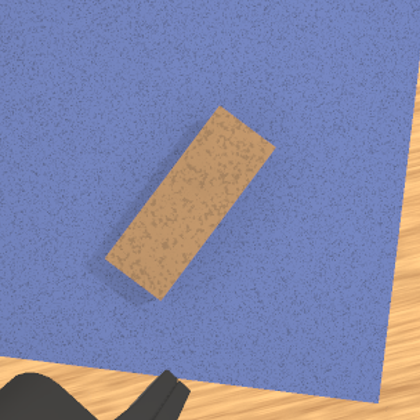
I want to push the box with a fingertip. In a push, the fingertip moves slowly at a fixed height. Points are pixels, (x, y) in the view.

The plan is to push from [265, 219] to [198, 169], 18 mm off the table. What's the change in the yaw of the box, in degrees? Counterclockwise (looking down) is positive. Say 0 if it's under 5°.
29
